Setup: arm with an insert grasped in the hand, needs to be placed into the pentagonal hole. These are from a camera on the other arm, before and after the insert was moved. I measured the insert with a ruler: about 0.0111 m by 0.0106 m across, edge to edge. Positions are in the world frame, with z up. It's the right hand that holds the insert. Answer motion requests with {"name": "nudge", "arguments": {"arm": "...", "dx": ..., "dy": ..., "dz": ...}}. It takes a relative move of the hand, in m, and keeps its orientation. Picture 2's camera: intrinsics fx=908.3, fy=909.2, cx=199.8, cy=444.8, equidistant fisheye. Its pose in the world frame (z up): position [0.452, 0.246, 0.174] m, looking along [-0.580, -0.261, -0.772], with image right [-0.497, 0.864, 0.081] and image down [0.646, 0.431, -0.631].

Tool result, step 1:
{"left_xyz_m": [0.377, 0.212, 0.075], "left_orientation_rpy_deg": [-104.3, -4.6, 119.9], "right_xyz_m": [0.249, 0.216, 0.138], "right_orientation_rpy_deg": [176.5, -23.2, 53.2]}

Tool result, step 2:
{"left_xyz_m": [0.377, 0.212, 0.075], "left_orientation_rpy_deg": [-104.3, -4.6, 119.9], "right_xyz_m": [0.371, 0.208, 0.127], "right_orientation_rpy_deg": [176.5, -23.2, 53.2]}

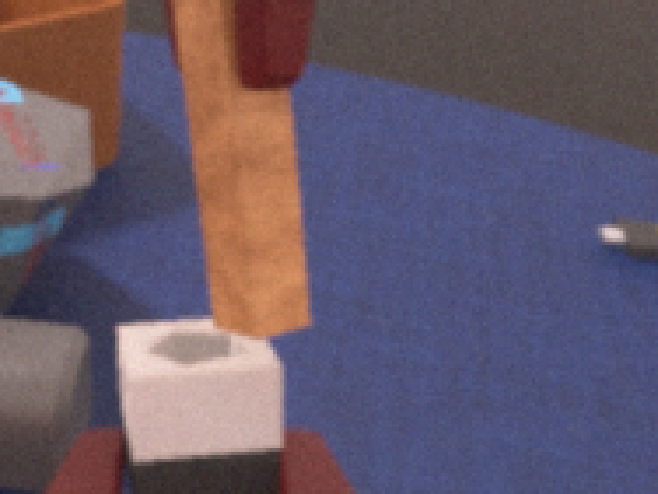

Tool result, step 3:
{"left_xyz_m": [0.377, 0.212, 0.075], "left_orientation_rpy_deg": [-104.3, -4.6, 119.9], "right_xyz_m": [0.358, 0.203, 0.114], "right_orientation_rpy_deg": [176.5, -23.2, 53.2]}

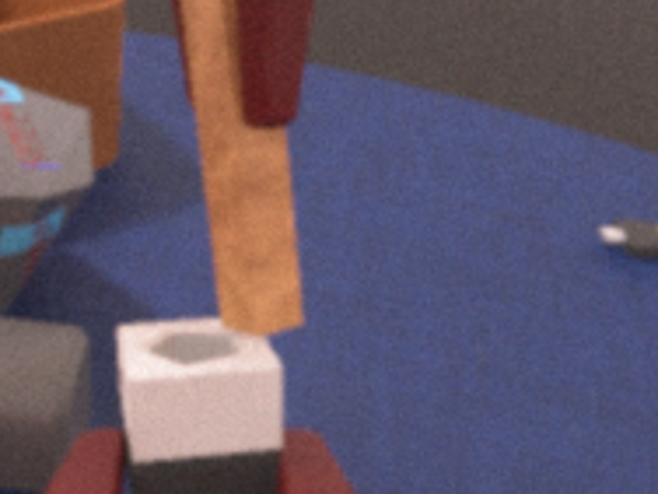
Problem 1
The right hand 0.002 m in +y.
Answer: {"name": "nudge", "arguments": {"arm": "right", "dx": 0.000, "dy": 0.002, "dz": 0.000}}
